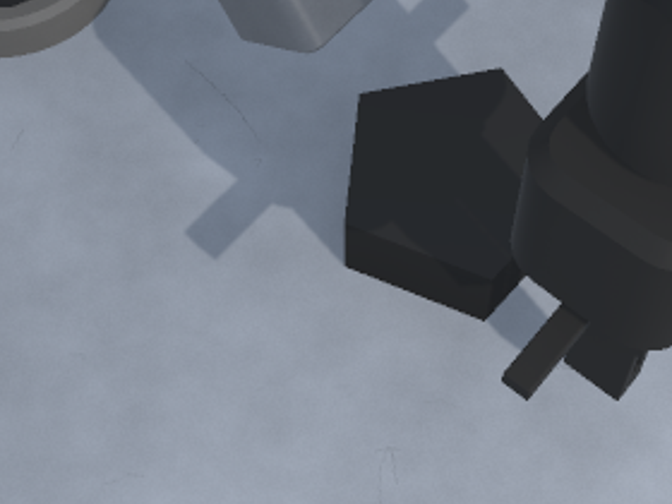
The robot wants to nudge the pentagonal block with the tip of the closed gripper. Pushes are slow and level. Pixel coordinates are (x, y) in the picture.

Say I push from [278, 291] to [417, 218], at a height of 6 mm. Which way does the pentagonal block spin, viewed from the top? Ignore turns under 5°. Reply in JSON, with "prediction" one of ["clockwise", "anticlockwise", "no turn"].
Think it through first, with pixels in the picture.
In the picture, it goes mostly right.
The center of mass is at [454, 188]. Projected to the push's height, it's at [452, 202].
The push's line passes through the center of mass.
Pushing right, through the center of mass, slides it with almost no turn.
Answer: {"prediction": "no turn"}
